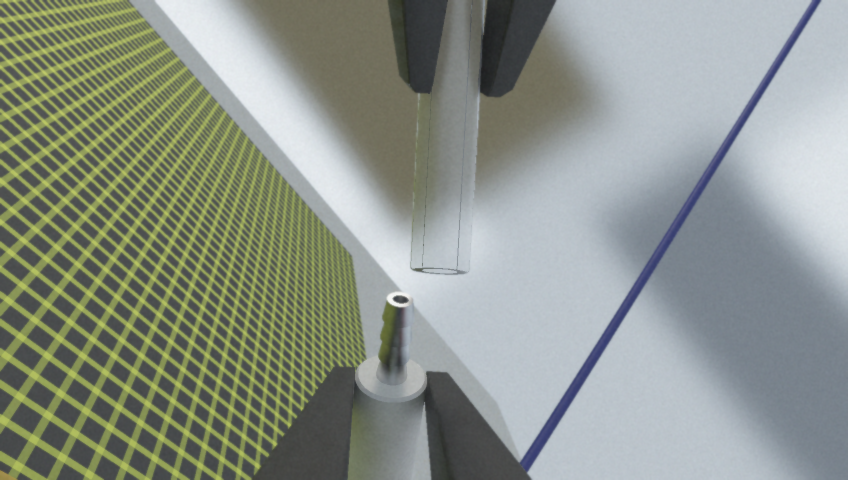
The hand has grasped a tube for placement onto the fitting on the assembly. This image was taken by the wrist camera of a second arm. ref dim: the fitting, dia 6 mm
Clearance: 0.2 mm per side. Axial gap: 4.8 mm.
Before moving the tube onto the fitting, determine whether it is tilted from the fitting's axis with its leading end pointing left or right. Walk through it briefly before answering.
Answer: Leading end at [439, 271]
30 mm back along its center line: [448, 102]
If it were straight, that would be at [464, 105]
The difference has a component of 14.5 px left
At about 5.98 px/mm, that's 14.5 / 5.98 = 2.4 mm
Its back end leans asin(2.4 / 30) = 5° that way, so its leading end points right
Answer: Right

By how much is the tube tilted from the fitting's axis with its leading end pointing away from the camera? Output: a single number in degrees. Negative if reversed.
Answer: -22

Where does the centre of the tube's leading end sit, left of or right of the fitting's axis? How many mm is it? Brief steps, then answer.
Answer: Leading end at [439, 271], fitting at [400, 299]
Gap along the axis ≈ 4.8 mm
Pushed straight on, it lands at [436, 293]
Its miss has a component of 34.6 px right
Scale that way ≈ 5.52 px/mm
Offset = 34.6 / 5.52 = 6.3 mm
Answer: Right, 6.3 mm

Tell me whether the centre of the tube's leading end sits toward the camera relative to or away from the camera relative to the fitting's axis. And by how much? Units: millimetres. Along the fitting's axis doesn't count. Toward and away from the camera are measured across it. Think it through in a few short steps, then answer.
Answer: Leading end at [439, 271], fitting at [400, 299]
Gap along the axis ≈ 4.8 mm
Pushed straight on, it lands at [436, 293]
Its miss has a component of 10.4 px away from the camera
Scale that way ≈ 2.88 px/mm
Offset = 10.4 / 2.88 = 3.6 mm
Answer: Away, 3.6 mm

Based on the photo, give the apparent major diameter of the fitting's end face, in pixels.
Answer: 26 px

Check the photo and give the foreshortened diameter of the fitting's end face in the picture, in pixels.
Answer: 14 px

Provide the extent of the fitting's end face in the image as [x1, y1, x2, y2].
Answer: [387, 292, 413, 306]

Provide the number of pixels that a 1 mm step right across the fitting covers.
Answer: 5.6

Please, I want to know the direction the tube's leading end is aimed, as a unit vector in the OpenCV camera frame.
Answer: [-0.05, 1.00, 0.06]

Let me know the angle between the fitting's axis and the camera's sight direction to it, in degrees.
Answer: 58°

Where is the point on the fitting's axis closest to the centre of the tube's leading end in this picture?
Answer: [403, 276]
